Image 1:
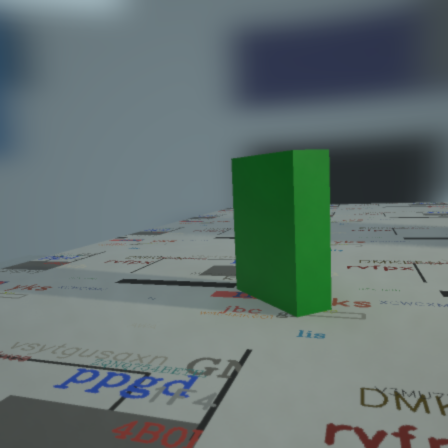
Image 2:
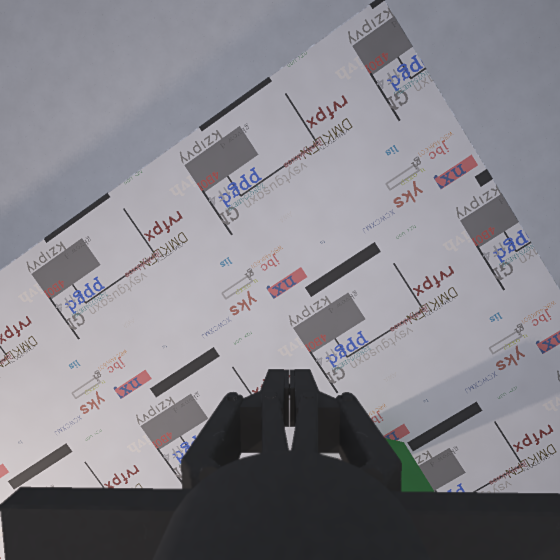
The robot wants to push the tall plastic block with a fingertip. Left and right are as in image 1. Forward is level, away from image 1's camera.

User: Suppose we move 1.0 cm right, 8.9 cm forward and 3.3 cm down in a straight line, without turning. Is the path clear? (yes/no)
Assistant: yes
